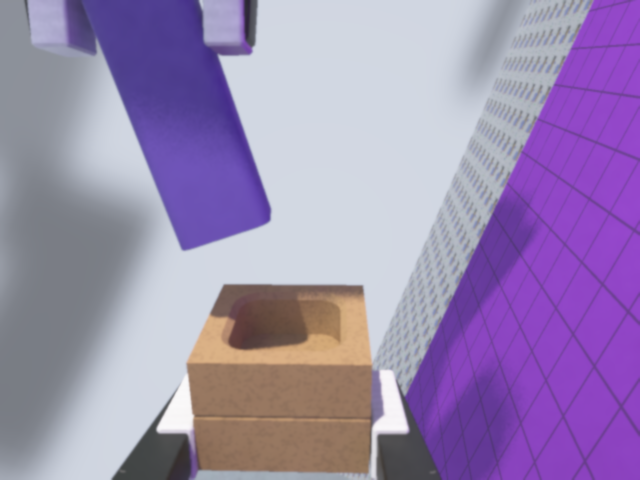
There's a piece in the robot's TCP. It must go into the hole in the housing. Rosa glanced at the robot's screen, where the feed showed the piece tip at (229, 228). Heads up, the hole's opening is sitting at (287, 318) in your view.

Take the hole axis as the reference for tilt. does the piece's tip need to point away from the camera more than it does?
yes
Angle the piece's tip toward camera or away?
away
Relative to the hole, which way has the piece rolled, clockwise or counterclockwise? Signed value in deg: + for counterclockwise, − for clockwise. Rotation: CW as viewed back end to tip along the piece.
7
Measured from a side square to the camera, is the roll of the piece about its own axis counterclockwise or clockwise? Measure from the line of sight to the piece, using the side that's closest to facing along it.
clockwise
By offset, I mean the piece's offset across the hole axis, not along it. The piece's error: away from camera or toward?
Away from the camera.
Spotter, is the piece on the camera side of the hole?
No
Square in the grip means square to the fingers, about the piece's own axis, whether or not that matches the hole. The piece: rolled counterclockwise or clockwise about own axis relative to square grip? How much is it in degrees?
7° counterclockwise
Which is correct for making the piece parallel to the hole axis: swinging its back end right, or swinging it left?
right
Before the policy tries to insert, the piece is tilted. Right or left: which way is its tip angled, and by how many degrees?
Right, 16 degrees
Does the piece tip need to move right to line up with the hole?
yes
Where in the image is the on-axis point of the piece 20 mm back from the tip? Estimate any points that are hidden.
(191, 126)
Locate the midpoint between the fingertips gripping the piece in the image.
(147, 51)
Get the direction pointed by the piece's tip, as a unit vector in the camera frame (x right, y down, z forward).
[0.30, 0.92, 0.25]
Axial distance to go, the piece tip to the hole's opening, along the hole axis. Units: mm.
17 mm
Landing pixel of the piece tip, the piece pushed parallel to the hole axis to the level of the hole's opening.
(234, 308)
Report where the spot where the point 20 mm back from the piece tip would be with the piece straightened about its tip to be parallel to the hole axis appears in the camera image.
(221, 122)
